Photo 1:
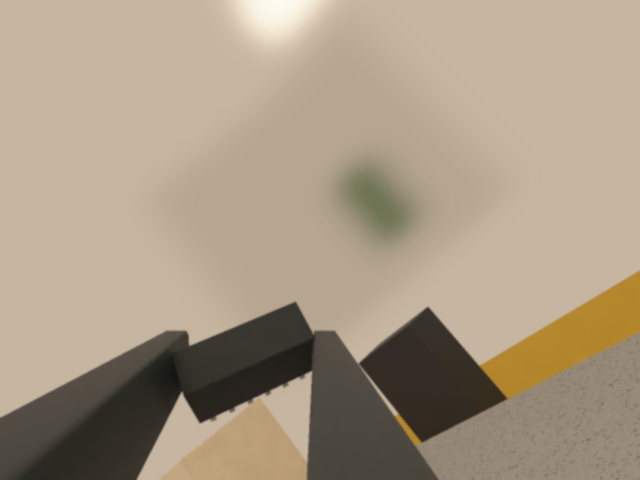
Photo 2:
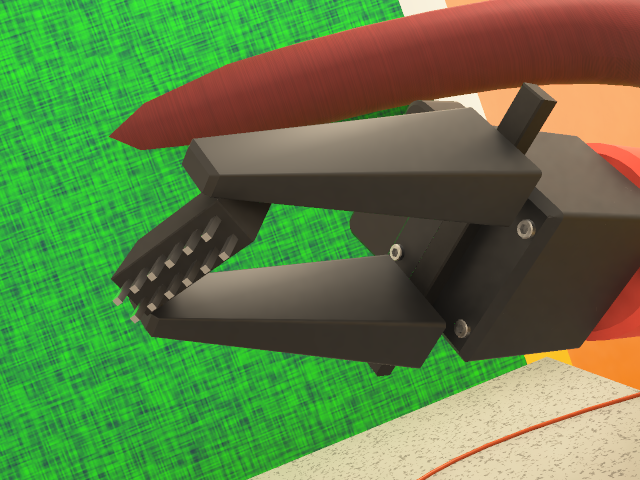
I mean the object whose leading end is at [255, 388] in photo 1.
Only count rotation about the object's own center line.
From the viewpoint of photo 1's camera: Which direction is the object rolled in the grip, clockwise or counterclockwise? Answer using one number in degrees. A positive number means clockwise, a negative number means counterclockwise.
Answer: -26
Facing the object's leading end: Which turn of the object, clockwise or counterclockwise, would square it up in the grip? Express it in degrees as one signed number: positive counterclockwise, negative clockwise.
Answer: 26
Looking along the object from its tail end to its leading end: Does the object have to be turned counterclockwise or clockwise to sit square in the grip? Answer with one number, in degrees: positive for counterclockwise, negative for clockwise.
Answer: -26
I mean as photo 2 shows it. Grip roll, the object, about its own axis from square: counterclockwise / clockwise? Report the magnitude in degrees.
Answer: Clockwise, 26°
